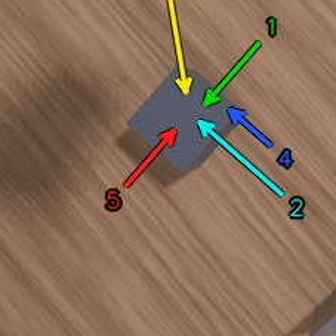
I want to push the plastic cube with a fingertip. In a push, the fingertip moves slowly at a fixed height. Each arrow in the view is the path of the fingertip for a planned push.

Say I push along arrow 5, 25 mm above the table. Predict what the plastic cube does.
It slides along with almost no turn.
